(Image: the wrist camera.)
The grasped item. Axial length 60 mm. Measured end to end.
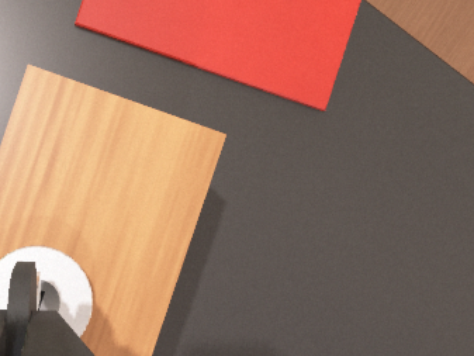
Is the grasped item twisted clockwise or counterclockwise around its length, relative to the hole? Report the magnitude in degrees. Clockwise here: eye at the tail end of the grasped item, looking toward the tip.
17° counterclockwise

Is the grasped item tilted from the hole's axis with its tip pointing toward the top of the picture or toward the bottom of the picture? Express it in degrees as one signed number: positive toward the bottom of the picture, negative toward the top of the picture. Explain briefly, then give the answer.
Tip at (36, 282)
50 mm back along its center line: (21, 345)
If it were straight, that would be at (30, 313)
The difference has a component of 31.6 px toward the bottom of the picture
At about 5.81 px/mm, that's 31.6 / 5.81 = 5.4 mm
Its tail end leans asin(5.4 / 50) = 6° that way, so its tip points toward the top of the picture
Answer: -6

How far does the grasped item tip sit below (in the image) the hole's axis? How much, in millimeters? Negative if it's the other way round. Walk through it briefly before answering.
Tip at (36, 282), hole at (36, 302)
Gap along the axis ≈ 8.0 mm
Pushed straight in, it lands at (36, 278)
Its miss has a component of 23.8 px toward the top of the picture
Scale that way ≈ 3.63 px/mm
Offset = 23.8 / 3.63 = 6.6 mm
Answer: -6.6
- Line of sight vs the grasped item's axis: 13°
